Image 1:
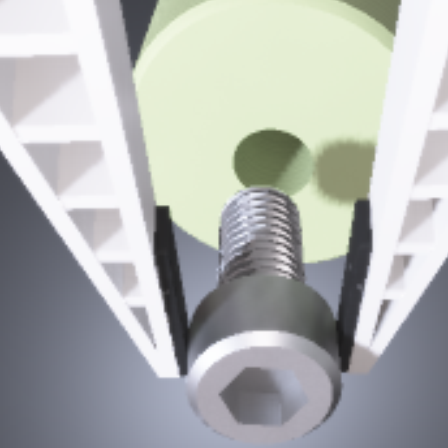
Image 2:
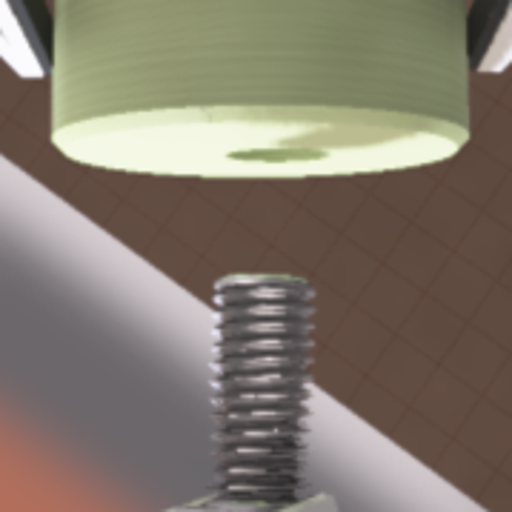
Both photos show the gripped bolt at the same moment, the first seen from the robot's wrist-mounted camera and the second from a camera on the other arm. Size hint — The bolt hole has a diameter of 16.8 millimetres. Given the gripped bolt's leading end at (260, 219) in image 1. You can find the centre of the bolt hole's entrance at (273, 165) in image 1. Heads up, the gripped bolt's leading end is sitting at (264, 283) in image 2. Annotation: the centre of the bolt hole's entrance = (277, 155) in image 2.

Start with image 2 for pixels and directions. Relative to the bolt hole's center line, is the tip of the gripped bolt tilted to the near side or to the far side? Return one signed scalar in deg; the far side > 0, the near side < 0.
10

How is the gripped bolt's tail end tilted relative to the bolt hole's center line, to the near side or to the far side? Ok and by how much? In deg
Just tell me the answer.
Near side, 10°

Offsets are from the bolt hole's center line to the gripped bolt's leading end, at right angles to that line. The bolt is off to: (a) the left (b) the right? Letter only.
a

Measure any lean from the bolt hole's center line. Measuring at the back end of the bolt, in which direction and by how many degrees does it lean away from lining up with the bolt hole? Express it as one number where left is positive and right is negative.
+2°

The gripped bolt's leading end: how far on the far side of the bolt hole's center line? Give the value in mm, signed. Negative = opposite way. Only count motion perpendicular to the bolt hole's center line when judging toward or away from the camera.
-0.8
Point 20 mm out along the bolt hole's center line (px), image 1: (260, 229)
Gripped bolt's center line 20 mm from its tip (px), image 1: (261, 284)
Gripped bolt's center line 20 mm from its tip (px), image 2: (261, 415)
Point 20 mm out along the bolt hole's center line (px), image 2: (278, 283)
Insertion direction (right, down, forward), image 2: [0.00, -0.99, 0.12]
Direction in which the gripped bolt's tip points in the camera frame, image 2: [0.05, -0.96, 0.28]
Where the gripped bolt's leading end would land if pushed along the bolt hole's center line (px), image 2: (264, 155)
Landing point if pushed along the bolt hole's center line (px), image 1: (272, 155)

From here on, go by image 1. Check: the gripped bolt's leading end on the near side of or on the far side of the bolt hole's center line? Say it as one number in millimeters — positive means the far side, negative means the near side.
-2.2
